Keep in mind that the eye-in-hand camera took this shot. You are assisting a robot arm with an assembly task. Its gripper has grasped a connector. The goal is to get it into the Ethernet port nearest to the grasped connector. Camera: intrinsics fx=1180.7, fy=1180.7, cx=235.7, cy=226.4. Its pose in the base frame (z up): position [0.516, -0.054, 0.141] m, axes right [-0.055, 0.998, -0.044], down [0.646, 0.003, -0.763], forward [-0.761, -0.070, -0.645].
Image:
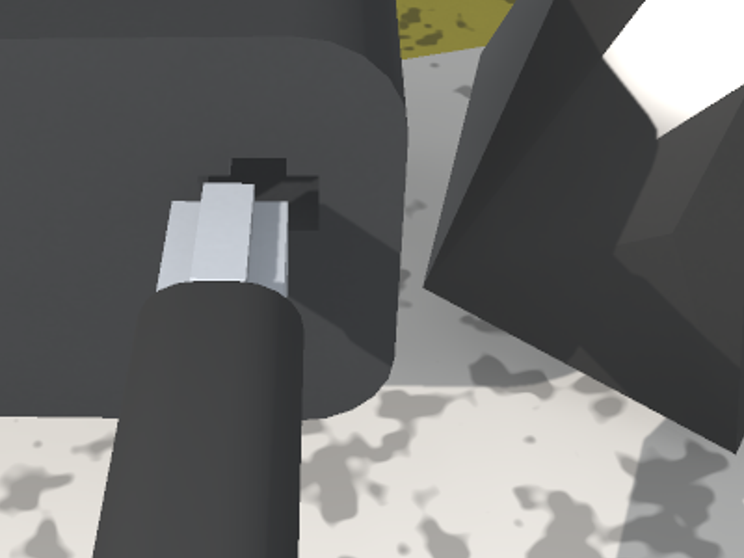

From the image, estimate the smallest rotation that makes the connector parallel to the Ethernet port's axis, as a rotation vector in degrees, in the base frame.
[0, 2, 0]

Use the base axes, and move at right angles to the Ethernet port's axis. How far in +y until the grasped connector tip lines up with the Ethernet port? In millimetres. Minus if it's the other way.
+2.7

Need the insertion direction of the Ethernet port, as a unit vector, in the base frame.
[-1.00, 0.00, 0.00]

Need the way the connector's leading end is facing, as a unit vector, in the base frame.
[-1.00, 0.00, -0.04]

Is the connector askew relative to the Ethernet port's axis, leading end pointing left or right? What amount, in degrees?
right, 1°

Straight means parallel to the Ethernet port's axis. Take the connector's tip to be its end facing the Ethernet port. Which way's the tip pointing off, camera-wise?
Away from the camera.

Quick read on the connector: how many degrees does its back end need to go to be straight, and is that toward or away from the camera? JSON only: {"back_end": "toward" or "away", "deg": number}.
{"back_end": "away", "deg": 2}

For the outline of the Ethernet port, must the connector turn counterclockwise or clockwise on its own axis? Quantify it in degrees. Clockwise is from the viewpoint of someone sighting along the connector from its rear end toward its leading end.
0°

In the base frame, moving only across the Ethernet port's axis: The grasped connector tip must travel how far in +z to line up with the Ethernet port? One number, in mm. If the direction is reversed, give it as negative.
+0.1
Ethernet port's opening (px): (259,203)
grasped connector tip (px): (231,226)
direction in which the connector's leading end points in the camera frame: [0.06, -0.61, 0.79]
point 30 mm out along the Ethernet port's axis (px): (245,427)
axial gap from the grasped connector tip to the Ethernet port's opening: 3.5 mm
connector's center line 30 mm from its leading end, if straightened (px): (210,461)
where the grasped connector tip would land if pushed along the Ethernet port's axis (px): (233,204)
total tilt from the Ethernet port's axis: 2°
